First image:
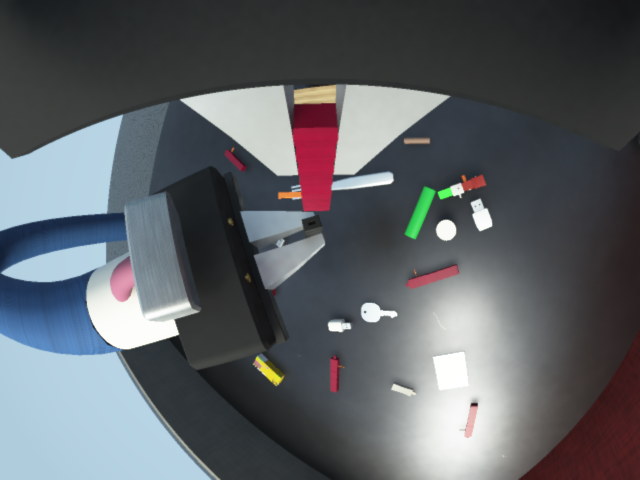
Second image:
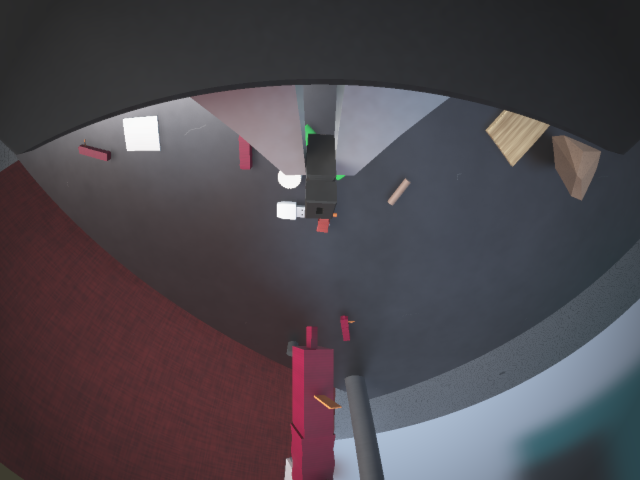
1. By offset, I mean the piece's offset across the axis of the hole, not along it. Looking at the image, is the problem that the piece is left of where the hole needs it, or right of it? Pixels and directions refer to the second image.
It's left of it.
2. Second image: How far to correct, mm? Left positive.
-2 mm
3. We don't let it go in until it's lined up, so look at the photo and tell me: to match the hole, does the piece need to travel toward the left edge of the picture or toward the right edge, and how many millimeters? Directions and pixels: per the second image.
Toward the right edge, 2 mm
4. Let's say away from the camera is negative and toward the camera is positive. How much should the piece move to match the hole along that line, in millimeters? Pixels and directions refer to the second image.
+2 mm
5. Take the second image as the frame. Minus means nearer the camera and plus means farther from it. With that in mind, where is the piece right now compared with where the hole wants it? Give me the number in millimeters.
+2 mm
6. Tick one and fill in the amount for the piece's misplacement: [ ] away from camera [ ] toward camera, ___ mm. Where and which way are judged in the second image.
Away from camera, 2 mm
